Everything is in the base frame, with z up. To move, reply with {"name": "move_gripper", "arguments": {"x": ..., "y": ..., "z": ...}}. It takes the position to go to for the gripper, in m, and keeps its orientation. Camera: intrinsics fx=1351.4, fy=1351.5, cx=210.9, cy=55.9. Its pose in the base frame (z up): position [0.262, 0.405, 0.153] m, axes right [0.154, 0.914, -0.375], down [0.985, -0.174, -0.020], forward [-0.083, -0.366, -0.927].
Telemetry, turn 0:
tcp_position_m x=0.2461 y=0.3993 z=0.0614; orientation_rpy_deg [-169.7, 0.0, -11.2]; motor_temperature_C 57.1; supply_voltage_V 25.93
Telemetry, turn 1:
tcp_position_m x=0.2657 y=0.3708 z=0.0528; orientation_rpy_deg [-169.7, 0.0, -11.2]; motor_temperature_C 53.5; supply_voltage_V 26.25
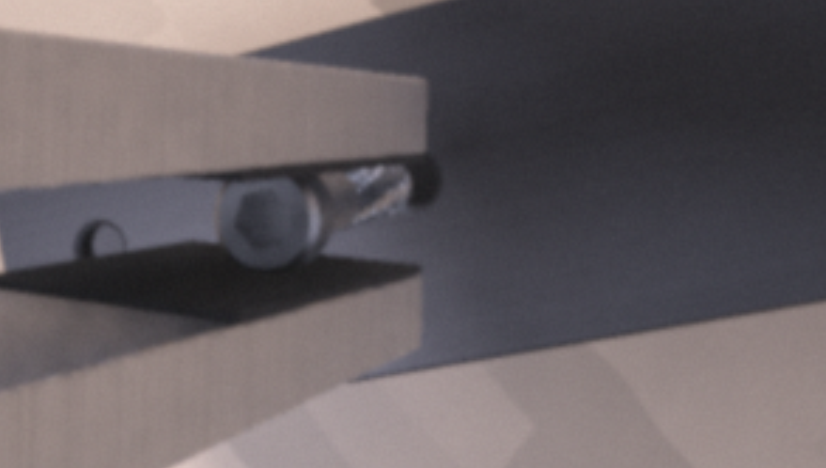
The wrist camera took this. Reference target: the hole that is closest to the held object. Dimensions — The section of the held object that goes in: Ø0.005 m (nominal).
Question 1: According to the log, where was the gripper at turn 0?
x=0.2461 y=0.3993 z=0.0614

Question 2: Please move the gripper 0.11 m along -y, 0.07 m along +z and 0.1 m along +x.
{"name": "move_gripper", "arguments": {"x": 0.3657, "y": 0.2608, "z": 0.1228}}

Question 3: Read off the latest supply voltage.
26.25 V

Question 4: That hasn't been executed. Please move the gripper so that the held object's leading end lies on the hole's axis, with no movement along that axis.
{"name": "move_gripper", "arguments": {"x": 0.2658, "y": 0.3709, "z": 0.0528}}
